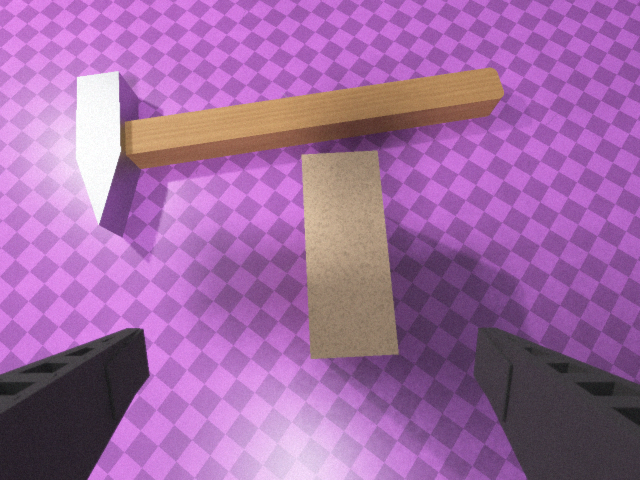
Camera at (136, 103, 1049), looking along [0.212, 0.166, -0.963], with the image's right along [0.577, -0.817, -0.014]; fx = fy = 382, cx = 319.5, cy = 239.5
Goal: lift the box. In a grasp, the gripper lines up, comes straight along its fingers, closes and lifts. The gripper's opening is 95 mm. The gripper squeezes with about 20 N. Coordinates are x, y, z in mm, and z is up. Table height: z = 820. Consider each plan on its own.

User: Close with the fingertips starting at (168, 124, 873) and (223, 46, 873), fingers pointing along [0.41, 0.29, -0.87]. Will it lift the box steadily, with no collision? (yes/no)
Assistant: no

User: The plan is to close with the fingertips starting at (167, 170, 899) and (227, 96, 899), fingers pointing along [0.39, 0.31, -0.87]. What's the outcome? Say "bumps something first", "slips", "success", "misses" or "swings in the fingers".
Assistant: misses

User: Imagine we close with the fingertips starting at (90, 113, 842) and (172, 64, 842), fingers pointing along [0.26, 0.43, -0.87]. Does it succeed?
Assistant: No.

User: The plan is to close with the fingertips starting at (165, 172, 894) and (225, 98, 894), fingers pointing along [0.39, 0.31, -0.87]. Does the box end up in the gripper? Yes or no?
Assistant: No

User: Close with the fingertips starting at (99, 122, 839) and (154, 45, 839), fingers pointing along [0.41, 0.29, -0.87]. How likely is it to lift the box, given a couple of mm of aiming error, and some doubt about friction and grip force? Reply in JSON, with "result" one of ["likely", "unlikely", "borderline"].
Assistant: {"result": "unlikely"}

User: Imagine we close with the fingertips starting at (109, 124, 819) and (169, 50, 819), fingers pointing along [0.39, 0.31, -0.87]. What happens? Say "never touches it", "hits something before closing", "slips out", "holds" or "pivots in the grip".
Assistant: hits something before closing

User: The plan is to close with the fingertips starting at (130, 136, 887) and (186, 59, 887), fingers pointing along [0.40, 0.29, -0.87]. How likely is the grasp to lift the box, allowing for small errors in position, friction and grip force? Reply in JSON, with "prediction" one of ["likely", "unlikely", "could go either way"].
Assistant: {"prediction": "likely"}
